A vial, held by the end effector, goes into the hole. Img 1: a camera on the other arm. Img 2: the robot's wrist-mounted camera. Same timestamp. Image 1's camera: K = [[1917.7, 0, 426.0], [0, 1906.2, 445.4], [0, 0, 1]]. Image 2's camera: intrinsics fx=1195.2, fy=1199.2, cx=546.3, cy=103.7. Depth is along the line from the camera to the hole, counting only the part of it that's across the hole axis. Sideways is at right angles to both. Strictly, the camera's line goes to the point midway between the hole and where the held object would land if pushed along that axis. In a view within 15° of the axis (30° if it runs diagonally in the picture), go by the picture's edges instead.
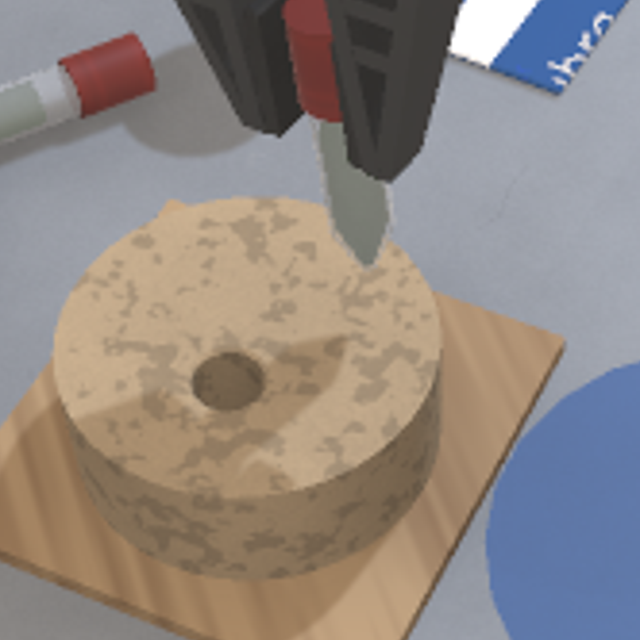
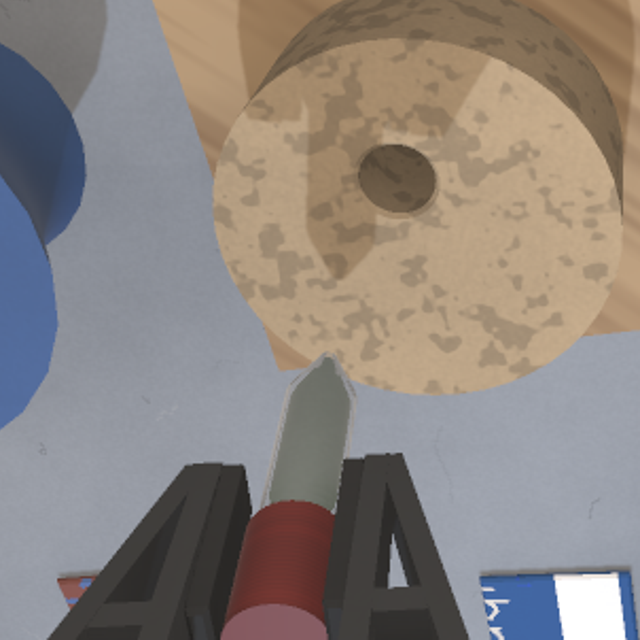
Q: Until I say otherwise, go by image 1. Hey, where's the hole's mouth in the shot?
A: (227, 378)

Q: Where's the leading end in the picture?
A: (368, 265)

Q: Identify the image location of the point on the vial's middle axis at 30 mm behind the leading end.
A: (339, 82)

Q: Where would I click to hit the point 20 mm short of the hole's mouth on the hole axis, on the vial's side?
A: (212, 276)

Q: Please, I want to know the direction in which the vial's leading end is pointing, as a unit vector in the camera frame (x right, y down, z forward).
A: [0.09, 0.64, 0.76]

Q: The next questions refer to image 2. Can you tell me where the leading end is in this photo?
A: (328, 358)

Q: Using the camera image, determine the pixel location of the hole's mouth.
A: (396, 181)

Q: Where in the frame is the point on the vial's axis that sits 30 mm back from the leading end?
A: (293, 551)

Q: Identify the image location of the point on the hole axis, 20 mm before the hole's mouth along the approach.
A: (362, 275)

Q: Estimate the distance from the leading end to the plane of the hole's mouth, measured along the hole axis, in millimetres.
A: 8.3 mm

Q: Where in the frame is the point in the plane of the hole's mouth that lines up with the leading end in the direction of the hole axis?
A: (343, 317)

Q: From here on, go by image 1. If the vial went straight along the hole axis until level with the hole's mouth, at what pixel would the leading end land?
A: (370, 307)

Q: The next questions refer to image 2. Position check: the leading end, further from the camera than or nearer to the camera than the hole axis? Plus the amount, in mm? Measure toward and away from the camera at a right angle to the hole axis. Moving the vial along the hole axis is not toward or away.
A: Further, 21.5 mm

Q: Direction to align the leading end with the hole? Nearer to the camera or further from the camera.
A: Nearer

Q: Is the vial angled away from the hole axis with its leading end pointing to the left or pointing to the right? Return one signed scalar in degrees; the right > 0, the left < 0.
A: -6

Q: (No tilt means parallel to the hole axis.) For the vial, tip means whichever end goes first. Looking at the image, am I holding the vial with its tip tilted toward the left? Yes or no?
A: Yes
